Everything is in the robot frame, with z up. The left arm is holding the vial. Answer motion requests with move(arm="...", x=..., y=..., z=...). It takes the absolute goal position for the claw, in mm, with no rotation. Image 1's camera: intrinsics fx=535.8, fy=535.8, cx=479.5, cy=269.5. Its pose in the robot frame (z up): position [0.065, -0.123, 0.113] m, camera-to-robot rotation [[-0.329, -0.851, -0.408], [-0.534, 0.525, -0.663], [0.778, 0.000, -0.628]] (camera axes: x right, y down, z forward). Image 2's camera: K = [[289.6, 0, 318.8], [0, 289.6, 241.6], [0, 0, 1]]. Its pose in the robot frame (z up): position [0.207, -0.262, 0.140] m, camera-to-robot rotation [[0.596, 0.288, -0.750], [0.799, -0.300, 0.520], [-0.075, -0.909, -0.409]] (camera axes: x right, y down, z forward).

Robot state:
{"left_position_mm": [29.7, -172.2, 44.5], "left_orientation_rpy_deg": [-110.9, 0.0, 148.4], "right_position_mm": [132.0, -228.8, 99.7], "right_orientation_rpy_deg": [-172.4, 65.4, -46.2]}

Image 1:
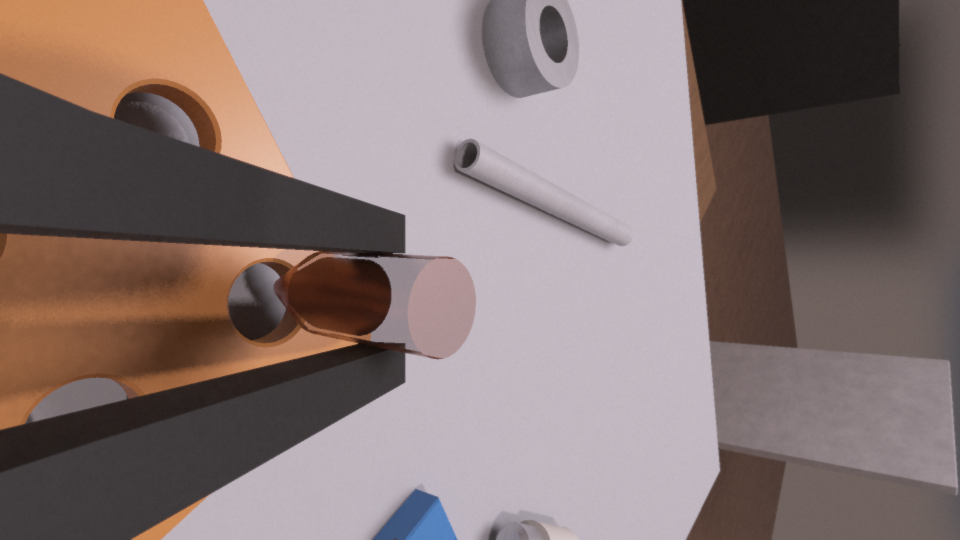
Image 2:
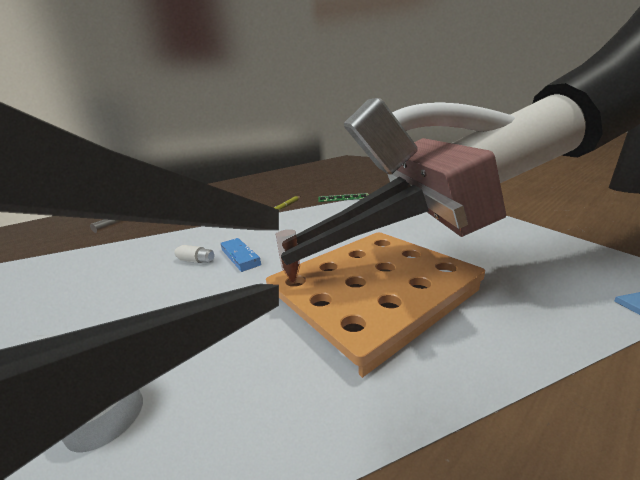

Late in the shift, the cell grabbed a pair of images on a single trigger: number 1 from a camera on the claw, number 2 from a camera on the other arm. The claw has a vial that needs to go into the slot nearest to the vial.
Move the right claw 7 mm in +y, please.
move(arm="right", x=132.0, y=-221.8, z=99.7)
